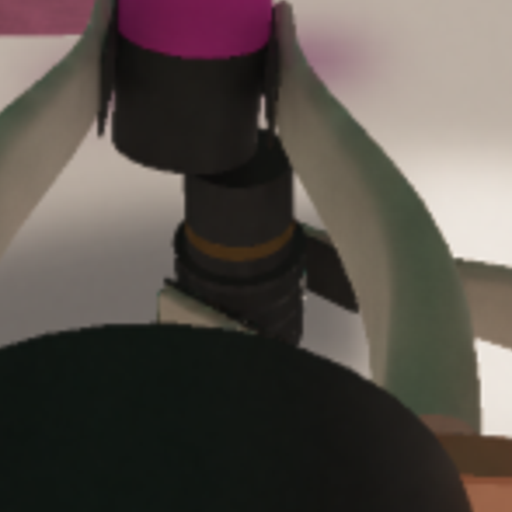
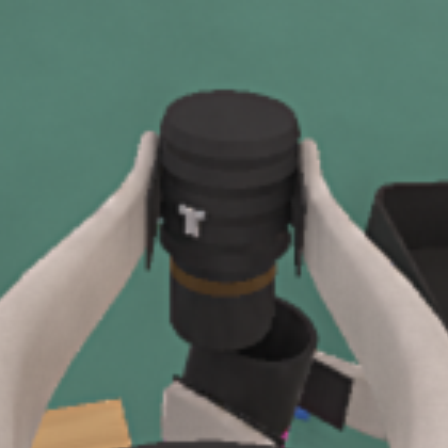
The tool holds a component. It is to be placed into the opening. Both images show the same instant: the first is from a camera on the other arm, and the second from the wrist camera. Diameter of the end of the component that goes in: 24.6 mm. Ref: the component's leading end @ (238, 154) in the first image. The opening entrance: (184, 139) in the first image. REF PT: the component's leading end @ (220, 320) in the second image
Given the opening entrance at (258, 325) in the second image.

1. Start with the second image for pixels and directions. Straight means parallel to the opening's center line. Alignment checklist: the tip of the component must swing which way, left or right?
left
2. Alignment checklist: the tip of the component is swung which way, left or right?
right
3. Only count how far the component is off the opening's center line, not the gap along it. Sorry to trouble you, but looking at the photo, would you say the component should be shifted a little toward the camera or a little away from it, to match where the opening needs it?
away
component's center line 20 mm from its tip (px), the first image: (239, 227)
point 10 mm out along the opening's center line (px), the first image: (180, 181)
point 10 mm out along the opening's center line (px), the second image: (268, 292)
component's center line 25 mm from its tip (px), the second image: (225, 229)
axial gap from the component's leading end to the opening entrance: 4.7 mm
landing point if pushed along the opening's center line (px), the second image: (216, 336)
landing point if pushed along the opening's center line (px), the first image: (241, 135)
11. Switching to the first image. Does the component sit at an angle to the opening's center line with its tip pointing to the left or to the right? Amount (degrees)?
6° left
